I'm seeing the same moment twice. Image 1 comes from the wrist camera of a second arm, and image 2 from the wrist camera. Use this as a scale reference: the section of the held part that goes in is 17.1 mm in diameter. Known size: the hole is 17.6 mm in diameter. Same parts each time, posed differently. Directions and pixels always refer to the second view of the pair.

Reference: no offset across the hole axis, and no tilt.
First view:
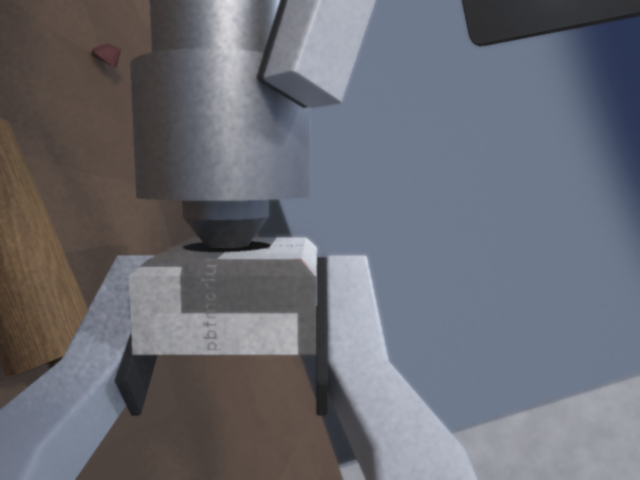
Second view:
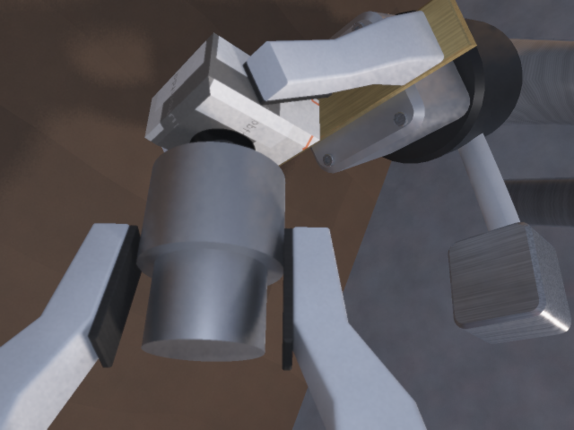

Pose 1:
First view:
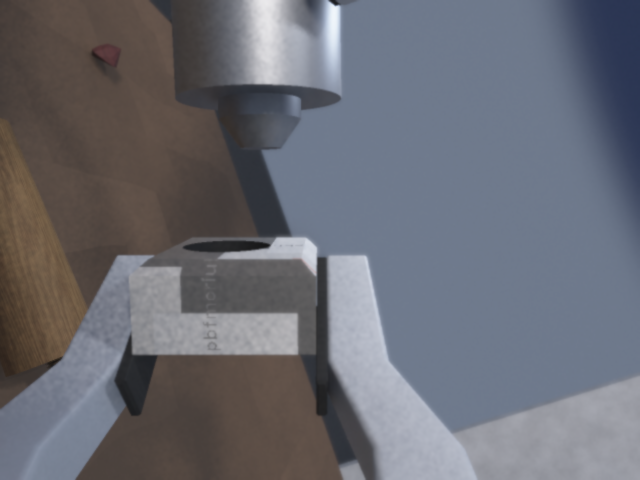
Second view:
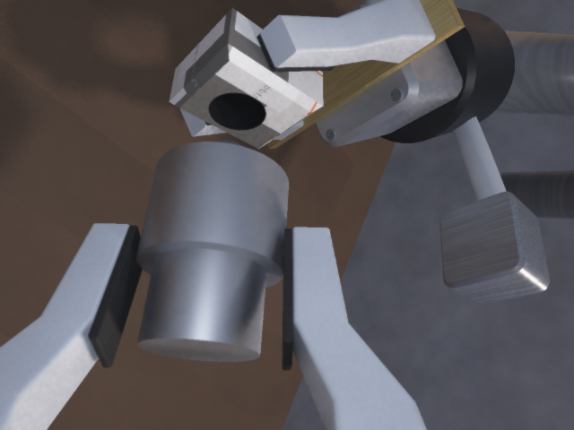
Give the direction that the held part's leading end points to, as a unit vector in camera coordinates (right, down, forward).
[0.06, -0.89, 0.45]

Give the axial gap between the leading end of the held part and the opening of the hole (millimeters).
19.7 mm

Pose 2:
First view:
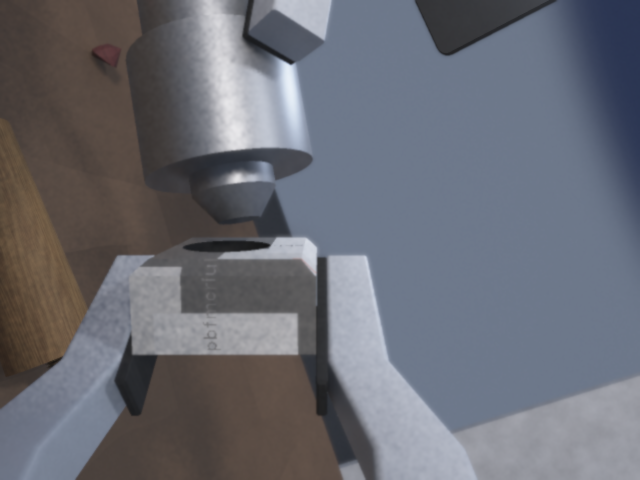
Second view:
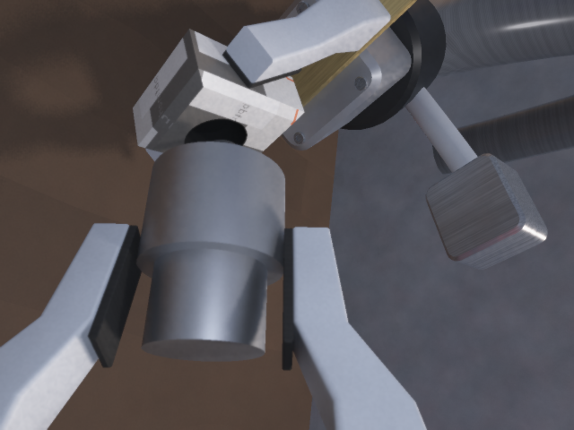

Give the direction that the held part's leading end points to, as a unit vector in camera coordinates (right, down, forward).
[0.01, -0.89, 0.45]

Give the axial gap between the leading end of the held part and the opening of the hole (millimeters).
5.1 mm

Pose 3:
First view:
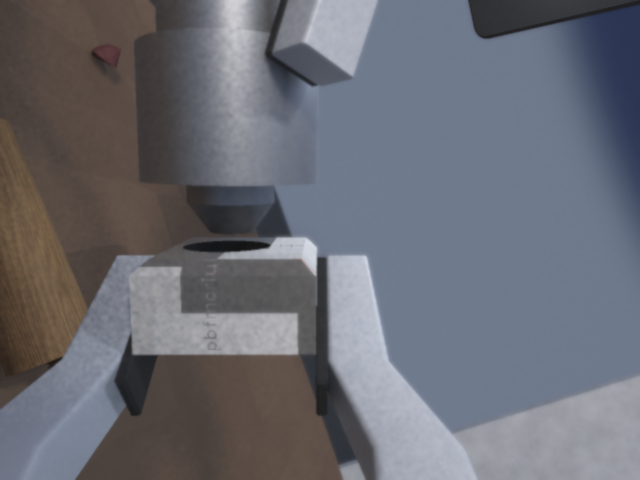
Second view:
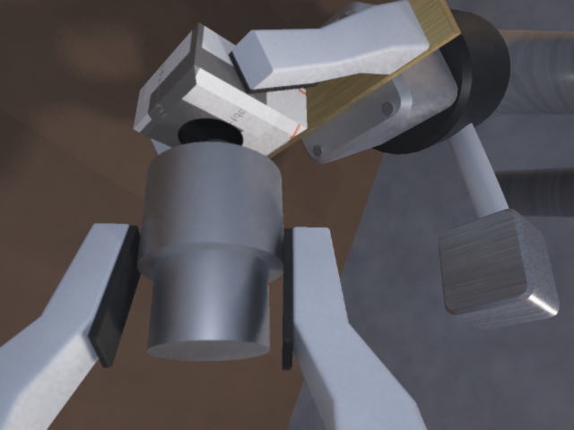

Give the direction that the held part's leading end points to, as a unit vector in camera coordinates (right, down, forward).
[-0.04, -0.90, 0.44]

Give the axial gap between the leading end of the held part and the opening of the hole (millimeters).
3.1 mm

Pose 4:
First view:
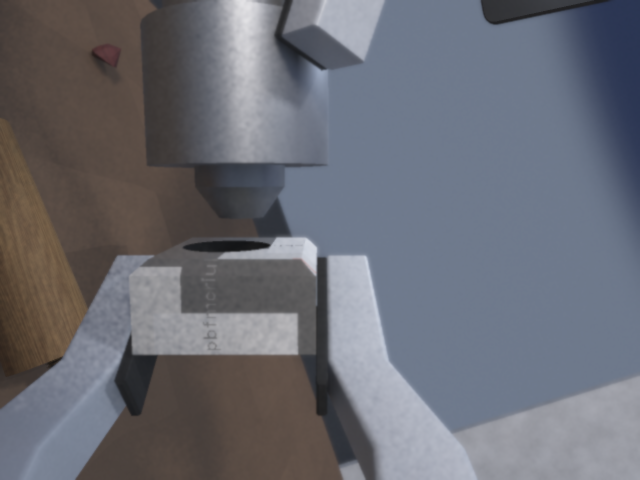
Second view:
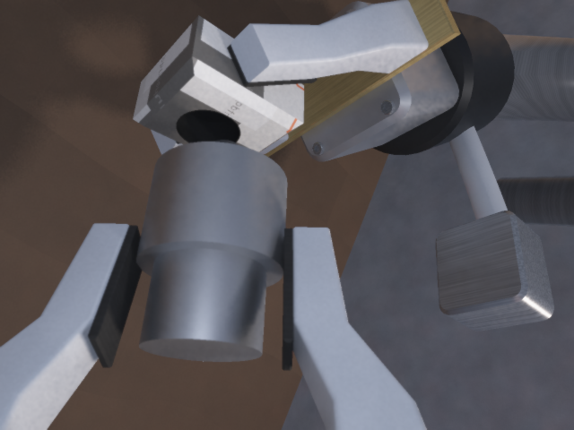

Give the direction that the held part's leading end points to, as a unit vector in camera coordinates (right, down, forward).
[0.04, -0.89, 0.45]

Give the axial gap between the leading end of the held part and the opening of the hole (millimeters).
6.1 mm
